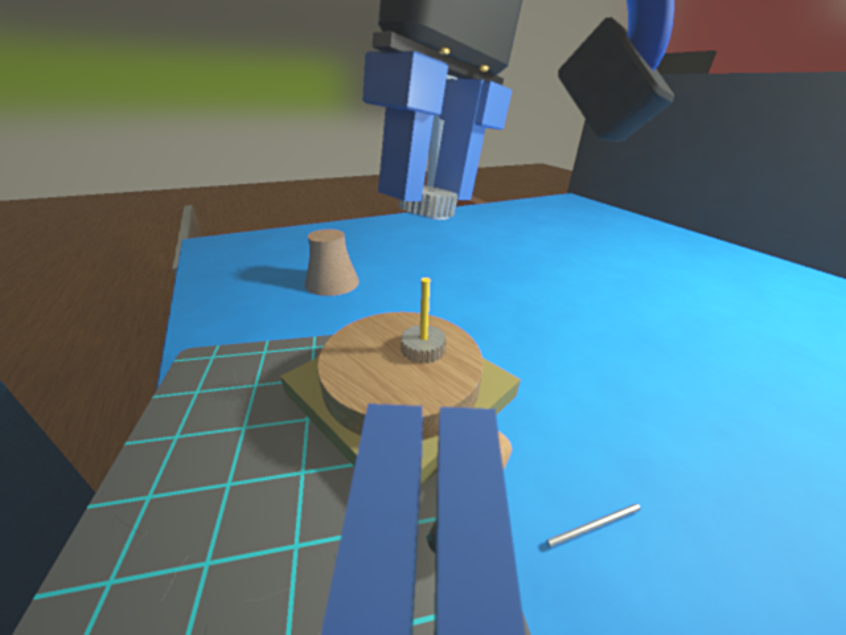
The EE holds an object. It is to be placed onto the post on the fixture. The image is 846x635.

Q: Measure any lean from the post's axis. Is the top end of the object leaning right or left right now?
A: Right

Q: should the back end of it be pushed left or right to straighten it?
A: left

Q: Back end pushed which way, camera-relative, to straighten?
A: Toward the camera.

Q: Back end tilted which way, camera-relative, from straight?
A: Away from the camera.

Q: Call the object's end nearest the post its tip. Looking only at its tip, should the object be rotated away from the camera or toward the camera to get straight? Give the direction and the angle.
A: Away from the camera, 5.2°
